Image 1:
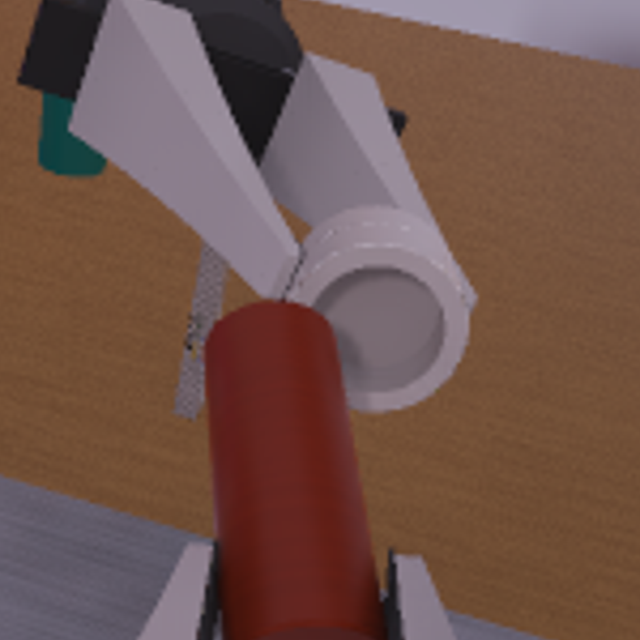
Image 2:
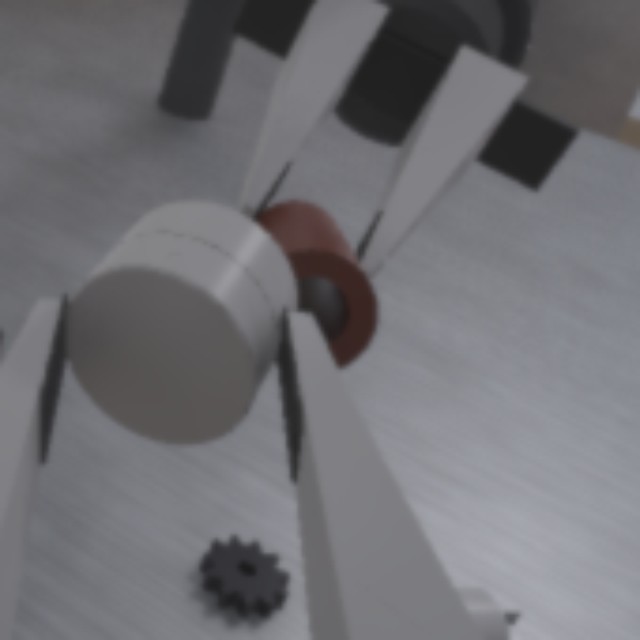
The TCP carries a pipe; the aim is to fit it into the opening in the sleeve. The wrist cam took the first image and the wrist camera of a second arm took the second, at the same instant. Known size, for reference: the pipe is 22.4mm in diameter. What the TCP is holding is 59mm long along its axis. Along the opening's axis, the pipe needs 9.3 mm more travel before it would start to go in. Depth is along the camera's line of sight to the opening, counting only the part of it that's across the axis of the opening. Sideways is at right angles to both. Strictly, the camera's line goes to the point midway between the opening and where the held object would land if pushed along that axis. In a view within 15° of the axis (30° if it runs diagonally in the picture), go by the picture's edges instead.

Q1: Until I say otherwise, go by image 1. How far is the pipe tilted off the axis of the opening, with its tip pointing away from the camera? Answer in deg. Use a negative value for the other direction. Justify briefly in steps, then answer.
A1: If it were straight, the pipe would be seen about 23° from end-on
It's seen about 46° from end-on
Its rear end leans 46 - 23 = 23° away from the camera, so its tip points toward the camera
Answer: -23
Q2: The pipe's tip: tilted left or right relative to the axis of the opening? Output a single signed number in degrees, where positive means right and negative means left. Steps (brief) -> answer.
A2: Tip at (269, 349)
50 mm back along its center line: (300, 606)
If it were straight, that would be at (251, 499)
The difference has a component of 46.7 px right
At about 7.55 px/mm, that's 46.7 / 7.55 = 6.2 mm
Its rear end leans asin(6.2 / 50) = 7° that way, so its tip points left
Answer: -7
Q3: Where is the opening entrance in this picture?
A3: (375, 331)
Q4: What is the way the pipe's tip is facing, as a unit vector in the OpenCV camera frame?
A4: [-0.03, -0.73, 0.68]
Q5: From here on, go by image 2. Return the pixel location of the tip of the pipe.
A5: (312, 312)
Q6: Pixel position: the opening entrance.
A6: (206, 283)
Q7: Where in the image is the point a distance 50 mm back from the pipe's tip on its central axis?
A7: (296, 255)
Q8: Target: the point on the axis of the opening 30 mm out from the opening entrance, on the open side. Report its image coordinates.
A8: (256, 210)
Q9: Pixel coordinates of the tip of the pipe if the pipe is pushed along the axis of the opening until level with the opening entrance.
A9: (299, 340)
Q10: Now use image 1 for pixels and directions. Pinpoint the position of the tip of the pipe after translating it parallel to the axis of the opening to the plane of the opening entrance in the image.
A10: (272, 329)
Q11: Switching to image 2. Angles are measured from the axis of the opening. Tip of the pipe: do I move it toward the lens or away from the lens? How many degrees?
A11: Away from the lens, 23°
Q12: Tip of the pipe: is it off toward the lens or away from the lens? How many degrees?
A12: Toward the lens, 23°
